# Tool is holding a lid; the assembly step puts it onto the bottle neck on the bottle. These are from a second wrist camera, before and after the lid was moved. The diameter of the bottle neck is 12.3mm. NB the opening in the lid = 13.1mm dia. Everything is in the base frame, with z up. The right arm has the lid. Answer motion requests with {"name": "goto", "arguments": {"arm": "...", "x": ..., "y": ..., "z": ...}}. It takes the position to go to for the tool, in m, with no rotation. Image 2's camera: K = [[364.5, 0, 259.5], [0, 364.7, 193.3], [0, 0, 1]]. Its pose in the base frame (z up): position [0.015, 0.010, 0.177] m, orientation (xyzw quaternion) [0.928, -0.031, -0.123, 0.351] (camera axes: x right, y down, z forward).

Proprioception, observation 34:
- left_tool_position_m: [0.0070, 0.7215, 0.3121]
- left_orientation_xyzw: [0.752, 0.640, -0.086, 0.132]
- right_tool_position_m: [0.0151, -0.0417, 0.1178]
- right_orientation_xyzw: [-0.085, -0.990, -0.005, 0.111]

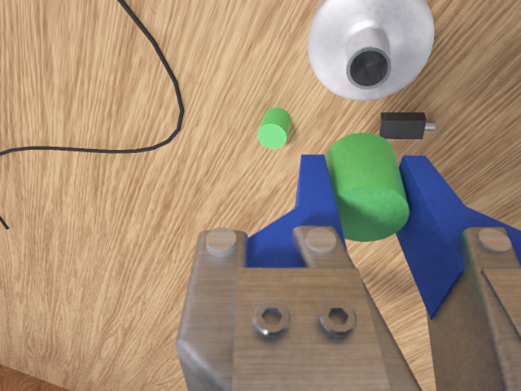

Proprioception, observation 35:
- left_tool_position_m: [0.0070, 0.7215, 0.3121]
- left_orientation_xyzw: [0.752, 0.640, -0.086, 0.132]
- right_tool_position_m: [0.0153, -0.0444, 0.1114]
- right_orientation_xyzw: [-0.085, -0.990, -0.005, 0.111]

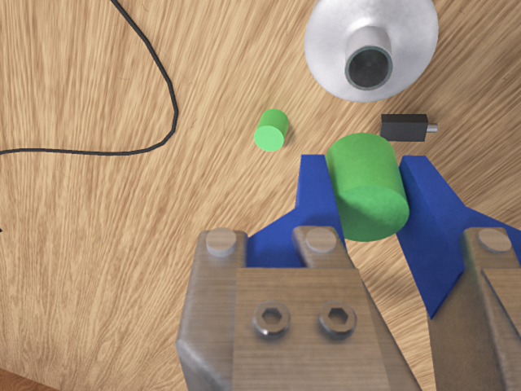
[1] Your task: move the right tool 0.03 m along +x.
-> {"name": "goto", "arguments": {"arm": "right", "x": 0.0453, "y": -0.0444, "z": 0.1114}}
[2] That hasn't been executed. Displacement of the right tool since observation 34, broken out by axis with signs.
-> [0.0002, -0.0027, -0.0064]
